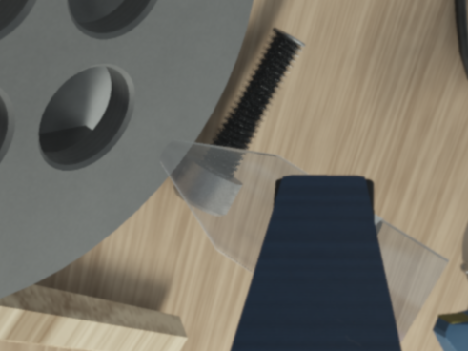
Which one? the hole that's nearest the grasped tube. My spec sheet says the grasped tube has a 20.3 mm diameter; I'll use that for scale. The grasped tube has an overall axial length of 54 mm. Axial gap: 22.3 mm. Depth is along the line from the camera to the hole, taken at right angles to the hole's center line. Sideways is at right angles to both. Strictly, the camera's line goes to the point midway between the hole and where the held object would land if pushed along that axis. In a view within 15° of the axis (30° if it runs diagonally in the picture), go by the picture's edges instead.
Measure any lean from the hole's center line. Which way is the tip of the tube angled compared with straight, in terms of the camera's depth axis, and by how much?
Toward the camera, 14°
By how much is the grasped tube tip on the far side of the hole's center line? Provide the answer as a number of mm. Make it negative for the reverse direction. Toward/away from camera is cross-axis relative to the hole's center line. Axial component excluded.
-2.8
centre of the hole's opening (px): (89, 118)
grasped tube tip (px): (168, 151)
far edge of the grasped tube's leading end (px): (172, 154)
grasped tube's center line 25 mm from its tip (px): (279, 222)
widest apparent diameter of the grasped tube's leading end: 28 px
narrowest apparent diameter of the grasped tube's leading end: 10 px
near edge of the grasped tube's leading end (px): (164, 148)
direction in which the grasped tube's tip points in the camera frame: [-0.84, -0.50, 0.20]
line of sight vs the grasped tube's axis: 69 degrees
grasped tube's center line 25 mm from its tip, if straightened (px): (270, 216)
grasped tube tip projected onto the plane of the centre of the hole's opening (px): (89, 100)
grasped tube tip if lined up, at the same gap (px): (166, 169)
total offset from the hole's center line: 4.0 mm
